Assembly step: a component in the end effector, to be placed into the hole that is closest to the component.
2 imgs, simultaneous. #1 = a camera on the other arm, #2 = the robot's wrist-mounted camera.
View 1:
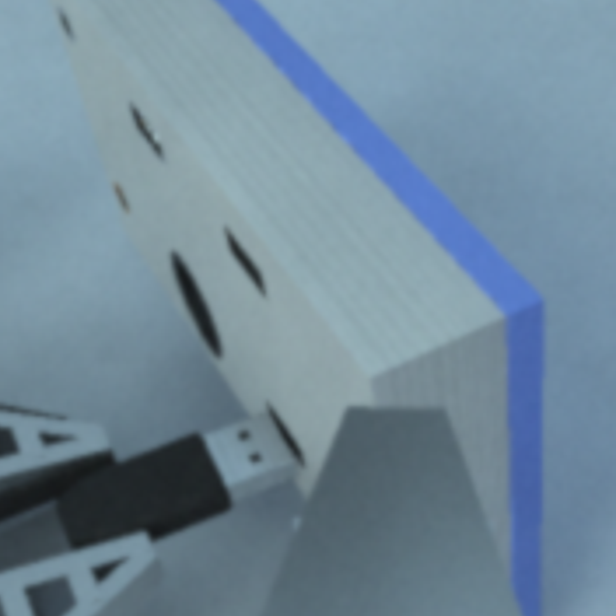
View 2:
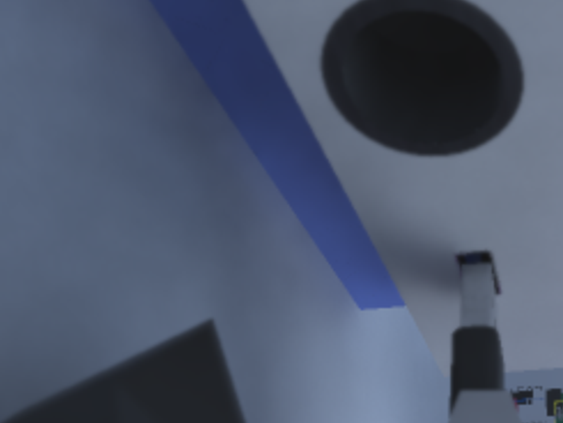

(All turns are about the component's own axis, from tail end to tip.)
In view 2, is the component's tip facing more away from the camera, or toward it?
Away

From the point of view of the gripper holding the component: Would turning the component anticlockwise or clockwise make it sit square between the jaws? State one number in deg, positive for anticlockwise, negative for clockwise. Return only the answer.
-5.9

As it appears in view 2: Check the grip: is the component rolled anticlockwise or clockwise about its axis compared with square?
Anticlockwise
